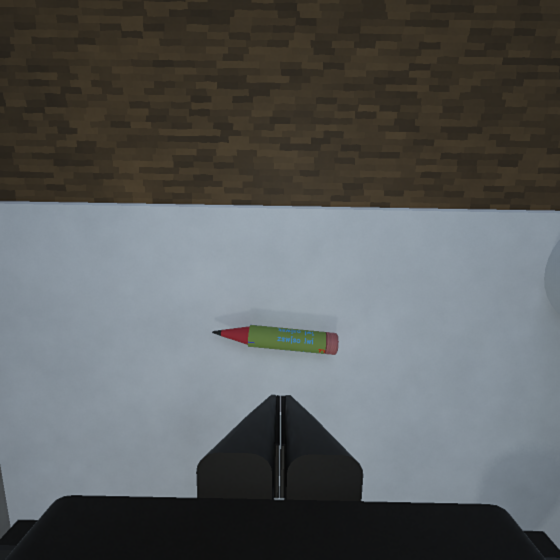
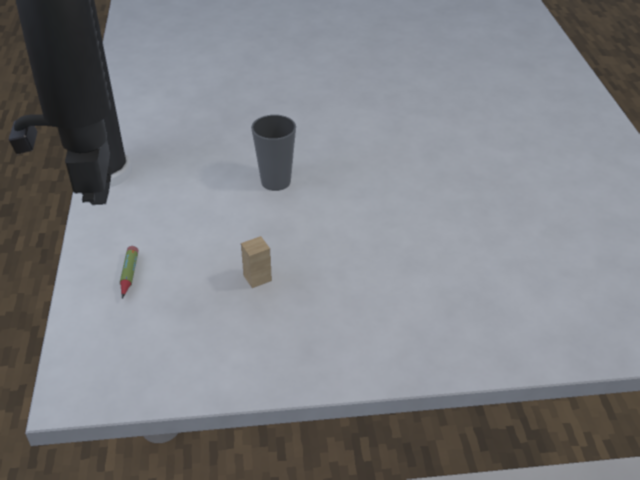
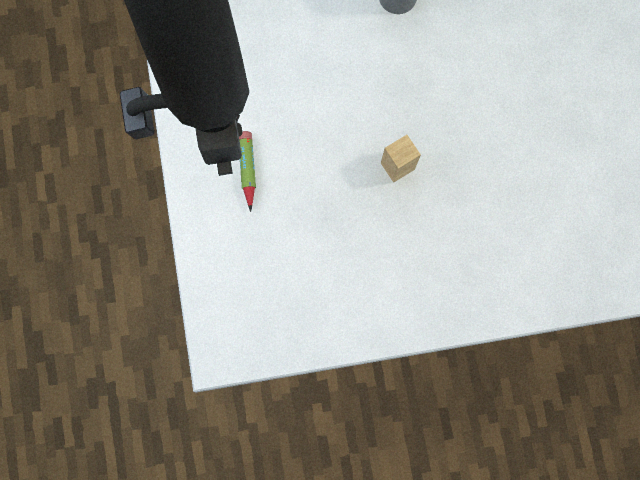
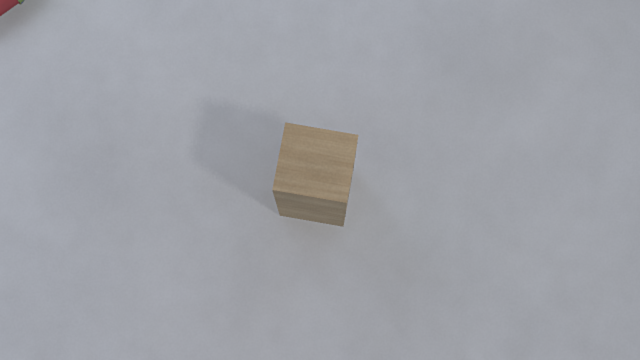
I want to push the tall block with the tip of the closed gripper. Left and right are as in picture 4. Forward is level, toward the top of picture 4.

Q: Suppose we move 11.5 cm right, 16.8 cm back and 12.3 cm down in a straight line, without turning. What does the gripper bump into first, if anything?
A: The tall block
